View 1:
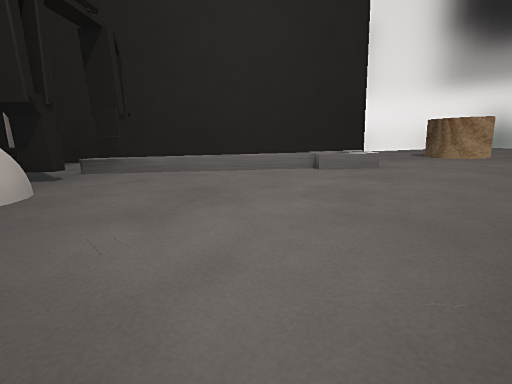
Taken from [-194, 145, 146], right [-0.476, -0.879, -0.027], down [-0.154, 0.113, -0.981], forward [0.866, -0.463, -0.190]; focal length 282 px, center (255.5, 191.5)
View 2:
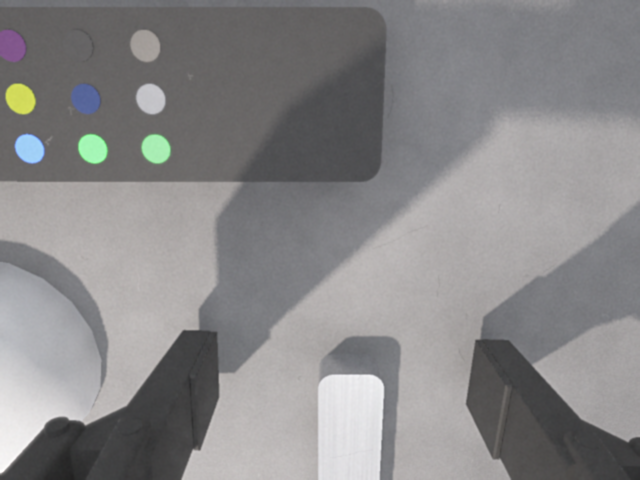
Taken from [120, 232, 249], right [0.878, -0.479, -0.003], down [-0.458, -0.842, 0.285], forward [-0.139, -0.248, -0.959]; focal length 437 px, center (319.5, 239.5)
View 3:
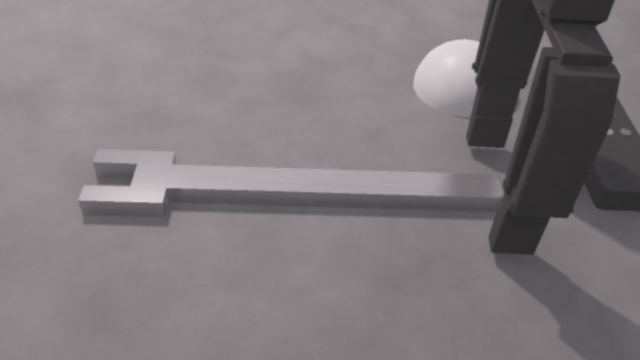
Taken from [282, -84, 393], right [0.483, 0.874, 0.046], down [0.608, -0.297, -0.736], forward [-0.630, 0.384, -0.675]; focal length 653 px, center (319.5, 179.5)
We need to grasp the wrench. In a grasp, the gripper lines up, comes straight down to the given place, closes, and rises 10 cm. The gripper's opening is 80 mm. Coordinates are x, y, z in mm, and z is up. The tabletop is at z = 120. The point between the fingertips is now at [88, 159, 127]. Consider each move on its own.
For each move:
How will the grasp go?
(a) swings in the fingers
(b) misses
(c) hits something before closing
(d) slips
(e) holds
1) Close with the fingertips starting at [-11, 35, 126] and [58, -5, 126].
e
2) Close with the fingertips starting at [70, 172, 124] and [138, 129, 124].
a
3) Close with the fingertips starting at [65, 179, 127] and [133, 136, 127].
a
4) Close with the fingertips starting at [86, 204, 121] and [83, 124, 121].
c
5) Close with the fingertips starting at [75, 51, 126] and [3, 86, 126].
e
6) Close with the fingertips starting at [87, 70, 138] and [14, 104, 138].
b
